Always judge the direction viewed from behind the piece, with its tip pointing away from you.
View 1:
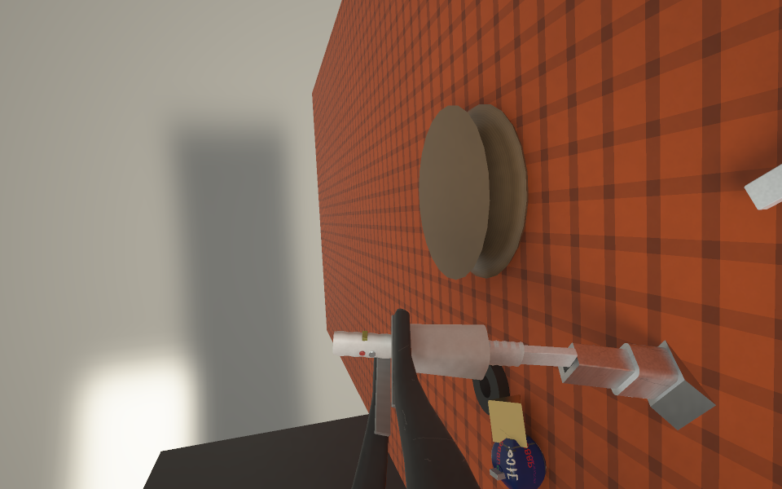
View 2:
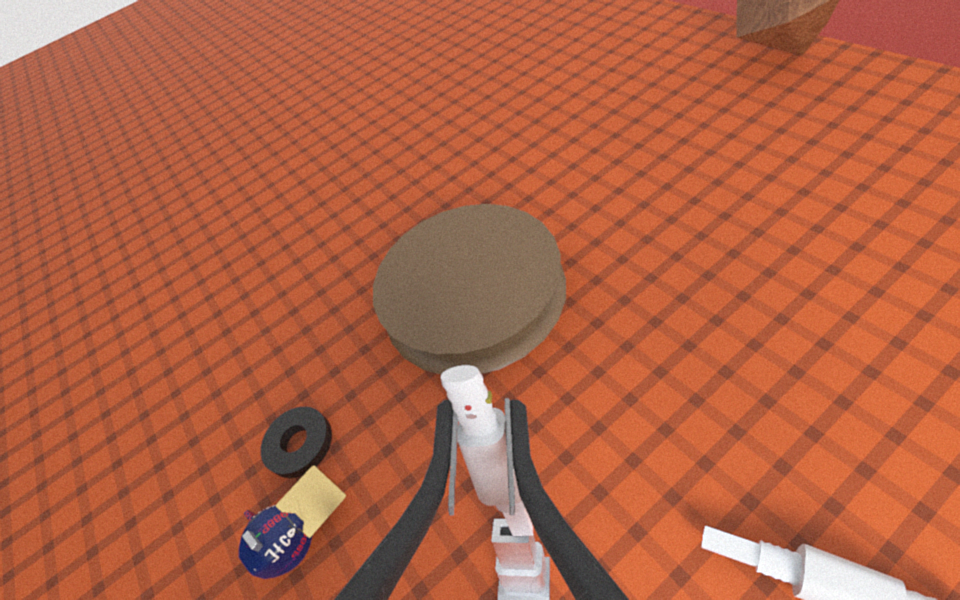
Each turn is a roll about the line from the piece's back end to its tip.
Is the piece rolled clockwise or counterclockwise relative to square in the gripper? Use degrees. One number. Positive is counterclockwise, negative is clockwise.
-6
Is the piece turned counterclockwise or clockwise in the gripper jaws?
clockwise
